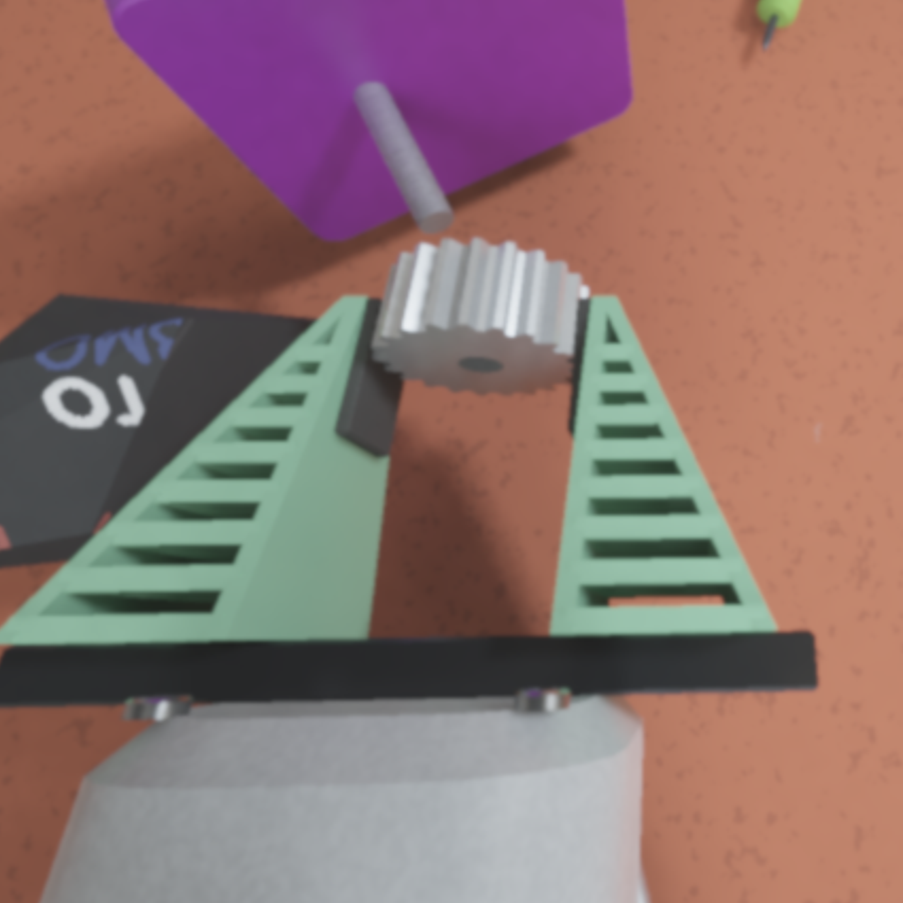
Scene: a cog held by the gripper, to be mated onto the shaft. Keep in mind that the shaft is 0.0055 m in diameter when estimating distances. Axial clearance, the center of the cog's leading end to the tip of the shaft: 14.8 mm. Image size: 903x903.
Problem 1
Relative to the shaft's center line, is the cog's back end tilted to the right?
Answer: No
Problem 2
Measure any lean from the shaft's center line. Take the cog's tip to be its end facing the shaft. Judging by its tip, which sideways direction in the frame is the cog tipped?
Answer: Right
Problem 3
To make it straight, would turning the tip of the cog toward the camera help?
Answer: Yes
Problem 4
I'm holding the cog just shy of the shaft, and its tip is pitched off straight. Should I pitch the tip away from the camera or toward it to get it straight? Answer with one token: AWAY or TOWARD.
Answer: TOWARD
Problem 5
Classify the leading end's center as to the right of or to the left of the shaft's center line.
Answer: Right
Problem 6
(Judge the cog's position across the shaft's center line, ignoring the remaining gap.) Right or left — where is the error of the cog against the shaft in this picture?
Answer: Right
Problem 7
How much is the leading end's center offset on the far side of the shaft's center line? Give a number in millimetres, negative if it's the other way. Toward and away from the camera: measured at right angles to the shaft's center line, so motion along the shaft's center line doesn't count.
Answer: 0.3
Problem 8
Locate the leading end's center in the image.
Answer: (493, 287)
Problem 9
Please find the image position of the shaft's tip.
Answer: (437, 222)
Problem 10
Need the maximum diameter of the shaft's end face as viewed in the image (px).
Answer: 36 px
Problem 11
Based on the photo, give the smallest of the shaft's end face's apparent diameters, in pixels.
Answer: 20 px
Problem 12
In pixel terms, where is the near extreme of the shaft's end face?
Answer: (432, 213)
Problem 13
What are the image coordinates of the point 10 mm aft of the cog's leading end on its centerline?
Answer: (483, 348)
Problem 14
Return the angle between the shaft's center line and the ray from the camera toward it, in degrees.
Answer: 54.4 deg
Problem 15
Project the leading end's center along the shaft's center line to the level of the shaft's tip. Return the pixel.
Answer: (454, 216)
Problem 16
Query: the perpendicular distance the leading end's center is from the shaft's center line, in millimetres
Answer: 2.9 mm
